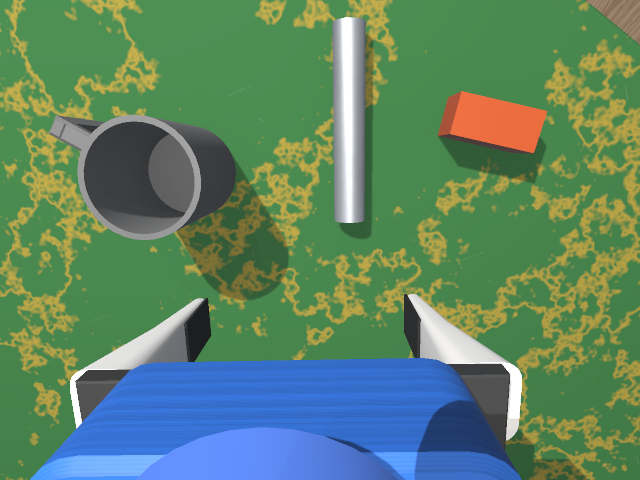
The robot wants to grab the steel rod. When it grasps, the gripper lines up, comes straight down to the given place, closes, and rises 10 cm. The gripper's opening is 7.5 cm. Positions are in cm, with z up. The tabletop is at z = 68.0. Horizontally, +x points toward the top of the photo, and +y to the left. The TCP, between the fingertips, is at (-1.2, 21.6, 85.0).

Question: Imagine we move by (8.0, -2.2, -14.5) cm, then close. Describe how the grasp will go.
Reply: The fingers miss it, and close on air.

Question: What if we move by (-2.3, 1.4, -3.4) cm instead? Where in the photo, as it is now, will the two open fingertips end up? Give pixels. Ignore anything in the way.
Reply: (203, 334) and (360, 331)

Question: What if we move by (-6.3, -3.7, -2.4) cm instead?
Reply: (309, 421) and (468, 419)
